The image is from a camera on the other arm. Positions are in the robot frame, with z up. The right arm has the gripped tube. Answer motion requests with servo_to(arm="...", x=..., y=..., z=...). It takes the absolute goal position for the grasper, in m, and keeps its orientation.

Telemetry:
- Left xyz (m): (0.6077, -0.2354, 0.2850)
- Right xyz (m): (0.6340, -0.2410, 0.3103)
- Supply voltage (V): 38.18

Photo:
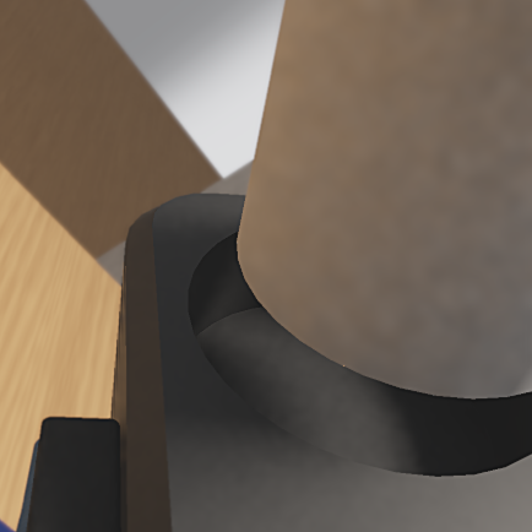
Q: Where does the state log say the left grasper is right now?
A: (0.6077, -0.2354, 0.2850)
